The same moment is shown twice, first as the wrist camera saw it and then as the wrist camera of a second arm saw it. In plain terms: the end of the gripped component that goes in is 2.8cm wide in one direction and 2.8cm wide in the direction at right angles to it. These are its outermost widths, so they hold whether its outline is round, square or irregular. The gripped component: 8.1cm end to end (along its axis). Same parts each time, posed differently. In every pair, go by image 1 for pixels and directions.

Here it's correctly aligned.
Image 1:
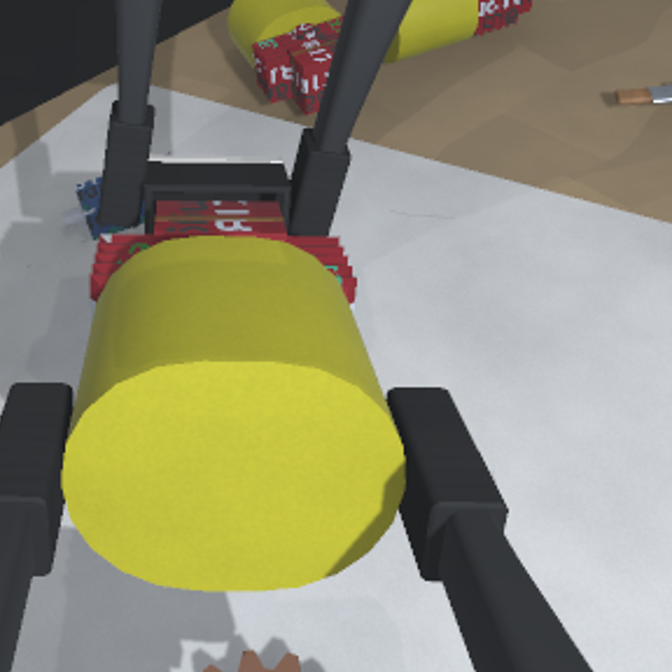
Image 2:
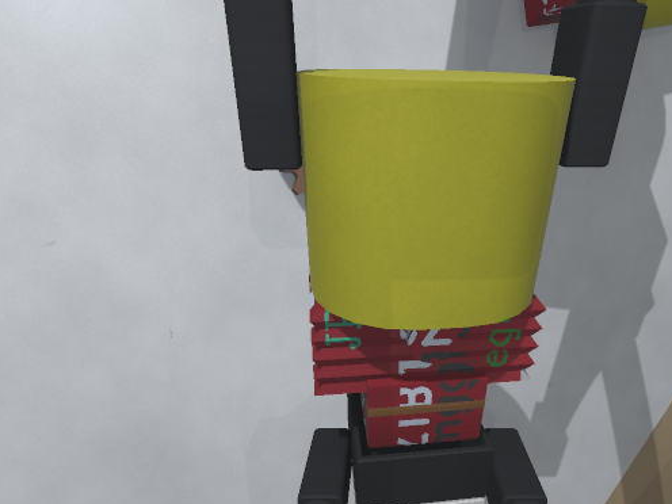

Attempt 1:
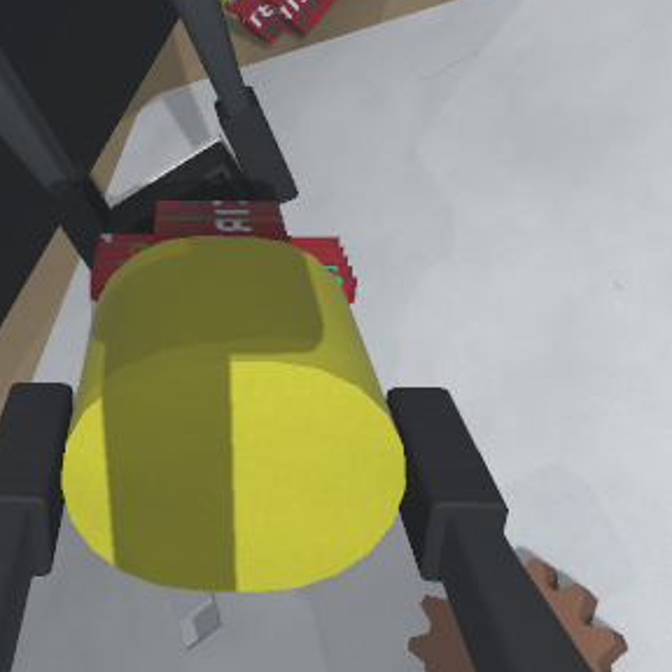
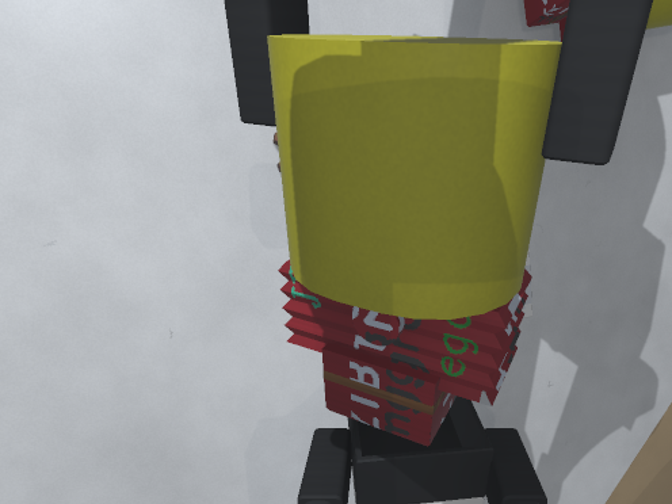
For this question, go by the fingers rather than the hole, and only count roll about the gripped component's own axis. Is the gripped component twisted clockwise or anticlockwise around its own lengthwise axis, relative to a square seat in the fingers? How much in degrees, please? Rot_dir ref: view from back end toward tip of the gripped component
0°
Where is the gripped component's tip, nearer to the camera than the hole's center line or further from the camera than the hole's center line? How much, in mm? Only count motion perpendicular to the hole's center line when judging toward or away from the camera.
2.7 mm nearer
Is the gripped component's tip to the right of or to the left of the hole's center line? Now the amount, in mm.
3.3 mm right
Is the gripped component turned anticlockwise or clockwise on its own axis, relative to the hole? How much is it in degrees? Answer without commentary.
34° clockwise
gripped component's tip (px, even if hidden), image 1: (215, 253)
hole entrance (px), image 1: (202, 253)
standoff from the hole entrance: 5.7 mm

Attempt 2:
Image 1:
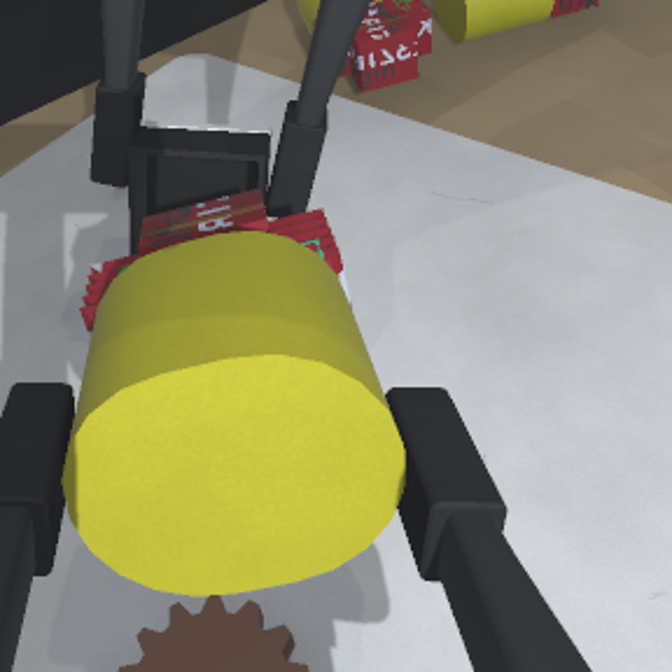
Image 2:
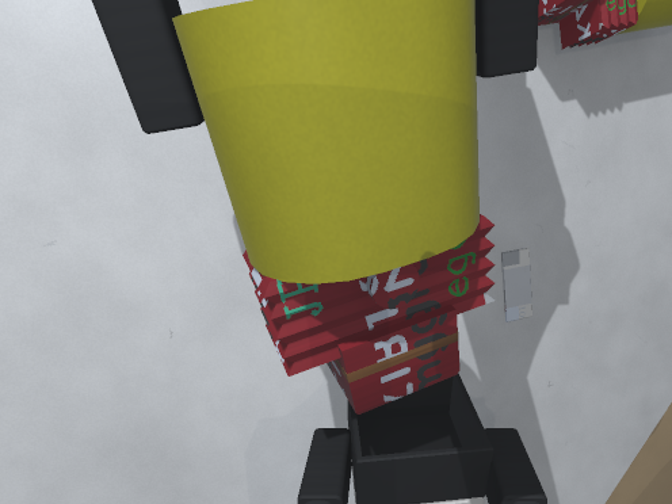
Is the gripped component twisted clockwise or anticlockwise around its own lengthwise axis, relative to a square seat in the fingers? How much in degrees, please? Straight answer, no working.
16° anticlockwise
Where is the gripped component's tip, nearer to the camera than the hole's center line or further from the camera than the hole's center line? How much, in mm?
1.8 mm further
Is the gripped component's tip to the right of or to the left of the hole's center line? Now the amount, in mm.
7.8 mm right
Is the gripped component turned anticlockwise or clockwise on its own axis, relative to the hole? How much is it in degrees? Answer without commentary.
16° anticlockwise
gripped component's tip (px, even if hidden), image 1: (215, 253)
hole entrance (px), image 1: (194, 215)
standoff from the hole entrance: 12.5 mm

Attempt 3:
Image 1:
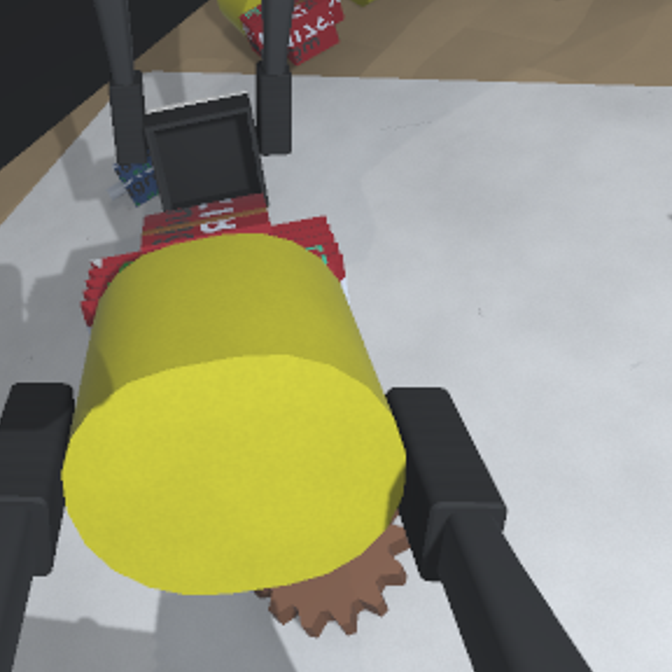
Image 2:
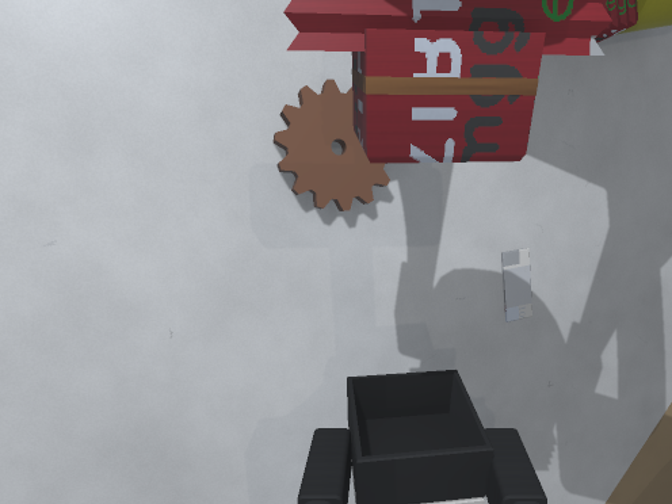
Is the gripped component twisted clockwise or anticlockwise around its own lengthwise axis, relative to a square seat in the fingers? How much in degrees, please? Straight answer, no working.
13° anticlockwise
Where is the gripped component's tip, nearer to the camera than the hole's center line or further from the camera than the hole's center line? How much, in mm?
1.5 mm nearer
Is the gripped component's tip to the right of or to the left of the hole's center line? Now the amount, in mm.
0.2 mm right
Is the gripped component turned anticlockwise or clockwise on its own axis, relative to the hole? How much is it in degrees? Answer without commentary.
0°
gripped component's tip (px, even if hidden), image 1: (214, 255)
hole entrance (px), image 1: (207, 168)
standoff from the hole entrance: 68.0 mm

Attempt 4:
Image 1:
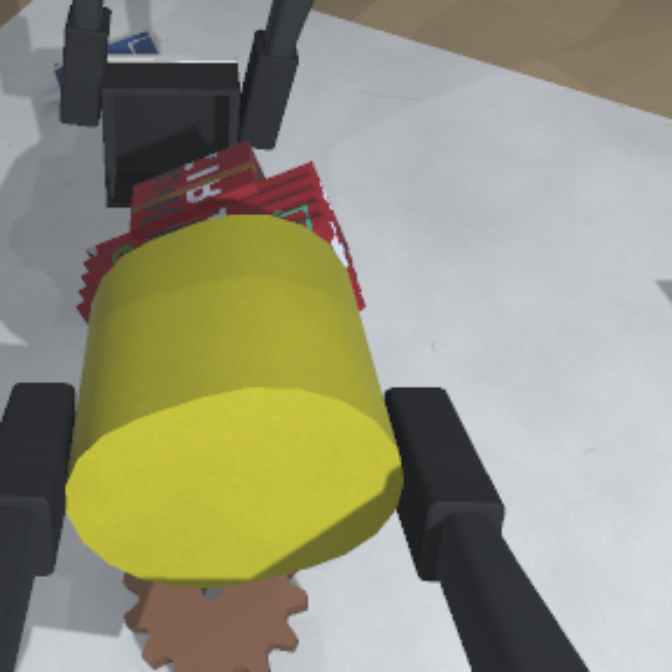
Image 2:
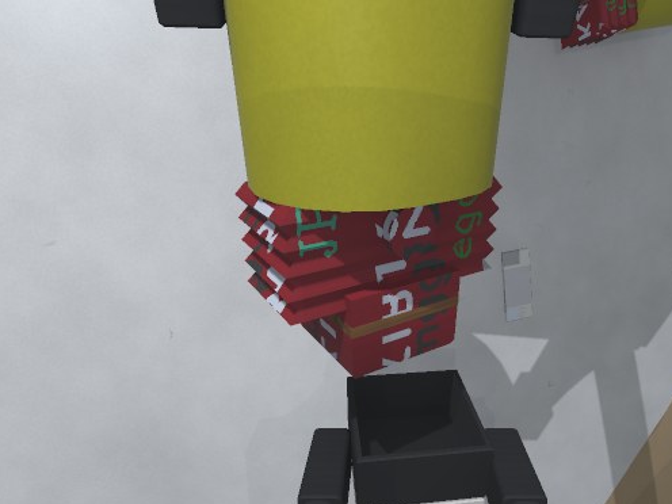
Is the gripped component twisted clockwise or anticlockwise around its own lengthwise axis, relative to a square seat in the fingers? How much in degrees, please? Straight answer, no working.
25° anticlockwise
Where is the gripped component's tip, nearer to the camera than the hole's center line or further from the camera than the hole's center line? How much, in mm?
2.4 mm further
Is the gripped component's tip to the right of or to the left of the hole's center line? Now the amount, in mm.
10.6 mm right
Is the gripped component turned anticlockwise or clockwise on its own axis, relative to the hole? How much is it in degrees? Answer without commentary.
25° anticlockwise
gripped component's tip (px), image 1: (214, 208)
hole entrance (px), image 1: (170, 152)
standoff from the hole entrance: 23.1 mm

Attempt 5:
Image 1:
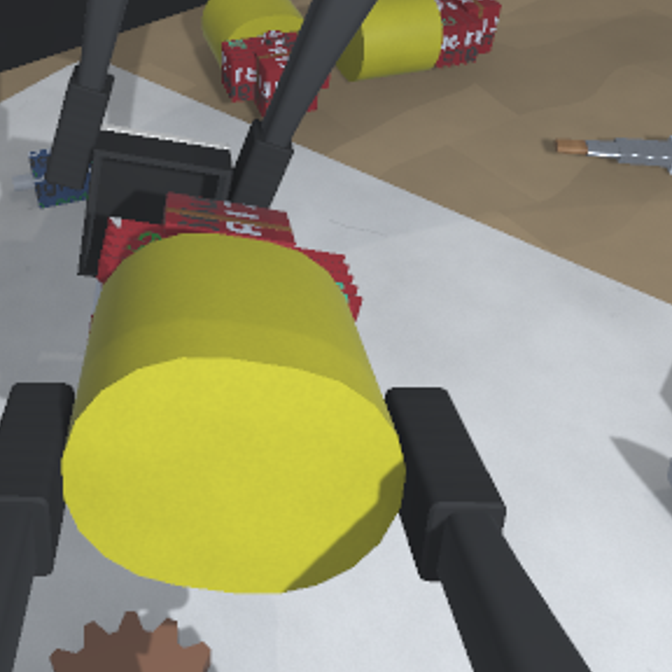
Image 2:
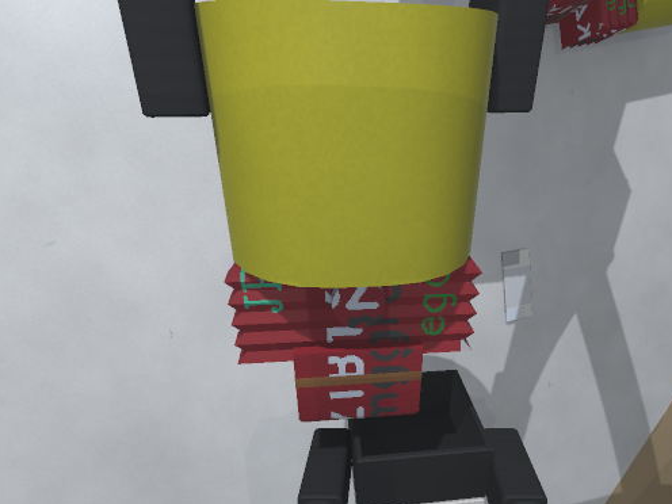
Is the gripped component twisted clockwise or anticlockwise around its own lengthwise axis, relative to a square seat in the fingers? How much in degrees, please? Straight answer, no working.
9° clockwise
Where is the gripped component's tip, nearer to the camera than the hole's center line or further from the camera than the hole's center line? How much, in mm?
3.1 mm further
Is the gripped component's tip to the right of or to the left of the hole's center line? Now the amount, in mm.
15.4 mm right
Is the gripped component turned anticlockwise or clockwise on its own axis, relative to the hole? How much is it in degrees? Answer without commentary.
0°
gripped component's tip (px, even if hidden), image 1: (215, 253)
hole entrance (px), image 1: (153, 225)
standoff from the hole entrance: 9.5 mm
